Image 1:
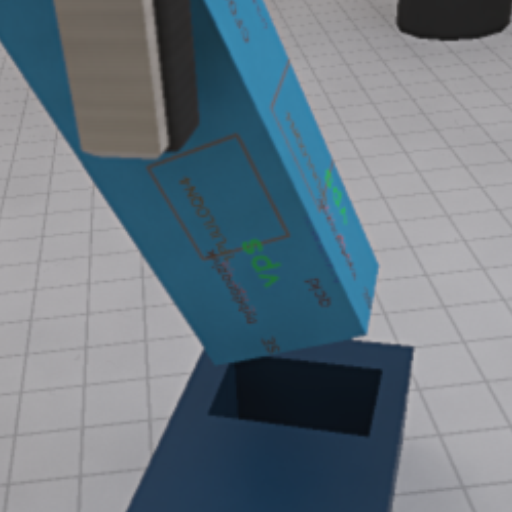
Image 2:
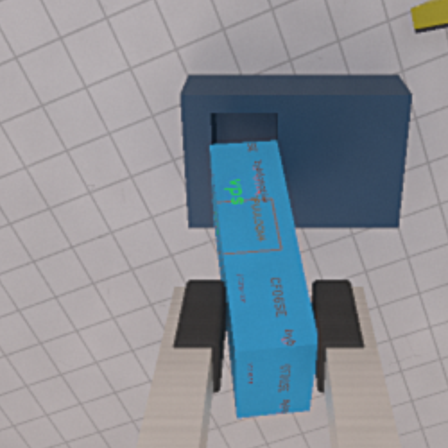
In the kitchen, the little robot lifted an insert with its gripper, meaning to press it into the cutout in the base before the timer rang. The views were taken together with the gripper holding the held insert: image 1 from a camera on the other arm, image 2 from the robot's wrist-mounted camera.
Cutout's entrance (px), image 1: [296, 391]
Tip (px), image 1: [296, 316]
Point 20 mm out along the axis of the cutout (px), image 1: [296, 306]
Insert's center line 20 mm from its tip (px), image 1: [248, 228]
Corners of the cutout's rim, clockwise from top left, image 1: [233, 352], [383, 369], [369, 437], [207, 414]
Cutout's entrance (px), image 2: [245, 162]
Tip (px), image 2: [243, 183]
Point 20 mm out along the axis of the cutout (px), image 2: [243, 185]
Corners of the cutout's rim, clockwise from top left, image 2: [210, 112], [277, 112], [277, 209], [214, 209]
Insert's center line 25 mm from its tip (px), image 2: [253, 246]
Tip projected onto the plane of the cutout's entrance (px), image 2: [245, 162]
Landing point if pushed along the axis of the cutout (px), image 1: [296, 392]
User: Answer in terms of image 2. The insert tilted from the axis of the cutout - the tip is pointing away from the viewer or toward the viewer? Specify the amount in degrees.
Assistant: 21° toward
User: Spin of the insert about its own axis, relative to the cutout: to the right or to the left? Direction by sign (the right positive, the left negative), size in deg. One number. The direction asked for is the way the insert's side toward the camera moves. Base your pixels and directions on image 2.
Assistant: 0
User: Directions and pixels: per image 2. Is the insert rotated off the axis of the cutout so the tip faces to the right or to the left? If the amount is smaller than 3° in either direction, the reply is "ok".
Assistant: Left
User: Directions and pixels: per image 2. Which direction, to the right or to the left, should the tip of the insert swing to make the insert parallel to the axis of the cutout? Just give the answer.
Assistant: Right
